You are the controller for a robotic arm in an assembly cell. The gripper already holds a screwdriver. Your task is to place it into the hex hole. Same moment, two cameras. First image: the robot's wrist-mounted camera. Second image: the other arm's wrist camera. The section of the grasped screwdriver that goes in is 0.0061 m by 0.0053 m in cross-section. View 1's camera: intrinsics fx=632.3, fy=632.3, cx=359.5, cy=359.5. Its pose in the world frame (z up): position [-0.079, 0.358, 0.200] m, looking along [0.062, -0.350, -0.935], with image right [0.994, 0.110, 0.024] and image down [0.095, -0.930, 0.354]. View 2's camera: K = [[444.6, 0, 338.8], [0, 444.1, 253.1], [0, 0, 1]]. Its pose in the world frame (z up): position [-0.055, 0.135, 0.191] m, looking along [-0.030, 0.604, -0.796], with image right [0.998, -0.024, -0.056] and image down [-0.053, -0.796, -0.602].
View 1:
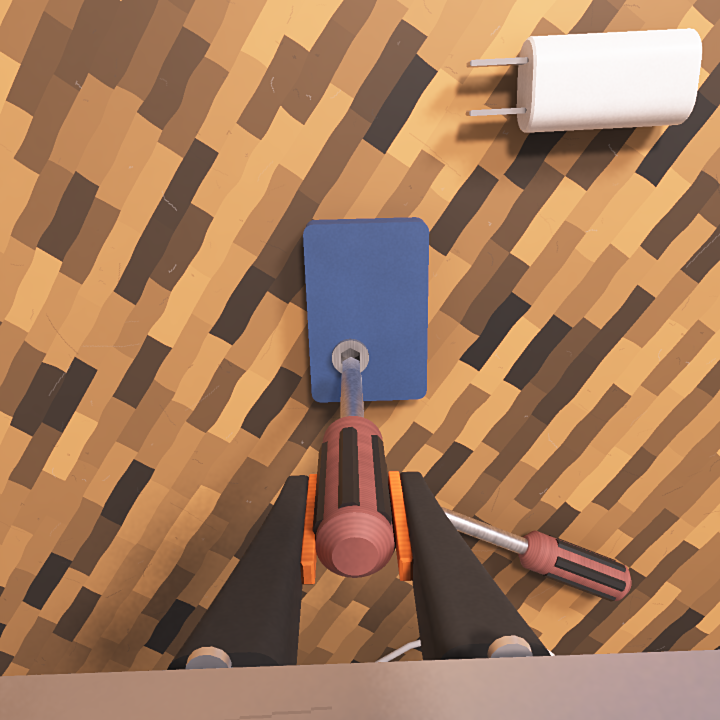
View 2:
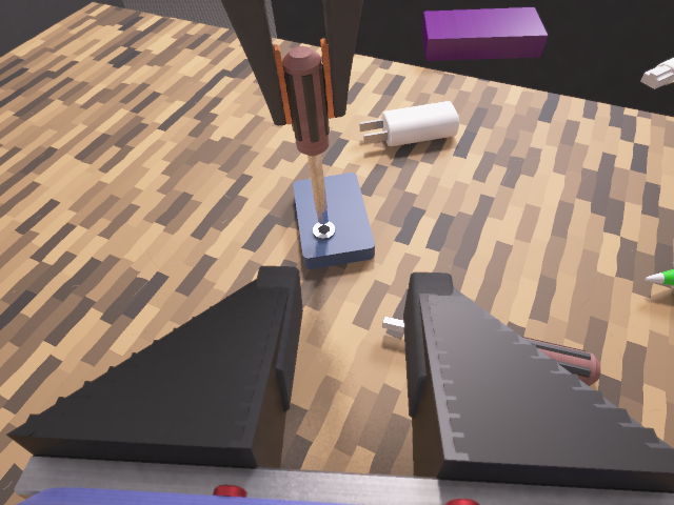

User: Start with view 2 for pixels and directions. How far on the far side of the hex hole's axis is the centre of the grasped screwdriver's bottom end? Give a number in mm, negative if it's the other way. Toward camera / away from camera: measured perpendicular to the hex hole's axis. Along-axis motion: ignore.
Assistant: +0.1
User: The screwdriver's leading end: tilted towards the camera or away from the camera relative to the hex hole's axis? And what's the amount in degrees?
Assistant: Away, 0.1°
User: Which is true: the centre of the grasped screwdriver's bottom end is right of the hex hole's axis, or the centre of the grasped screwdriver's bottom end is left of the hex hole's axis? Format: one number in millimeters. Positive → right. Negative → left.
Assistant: +0.2
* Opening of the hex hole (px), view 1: (350, 358)
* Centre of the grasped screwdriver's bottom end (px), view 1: (351, 365)
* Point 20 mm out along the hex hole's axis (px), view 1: (351, 382)
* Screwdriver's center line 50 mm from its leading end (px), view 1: (352, 443)
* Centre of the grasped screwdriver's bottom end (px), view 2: (323, 221)
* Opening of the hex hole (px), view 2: (323, 229)
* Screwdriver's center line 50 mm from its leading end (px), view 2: (312, 144)
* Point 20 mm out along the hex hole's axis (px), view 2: (320, 203)
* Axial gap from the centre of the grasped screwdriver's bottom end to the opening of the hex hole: 6.6 mm
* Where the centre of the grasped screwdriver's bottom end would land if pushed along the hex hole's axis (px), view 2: (324, 229)
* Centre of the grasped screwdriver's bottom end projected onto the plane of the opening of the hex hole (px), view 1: (350, 357)
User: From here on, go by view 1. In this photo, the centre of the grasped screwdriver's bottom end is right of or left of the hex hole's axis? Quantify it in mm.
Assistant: Right, 0.2 mm
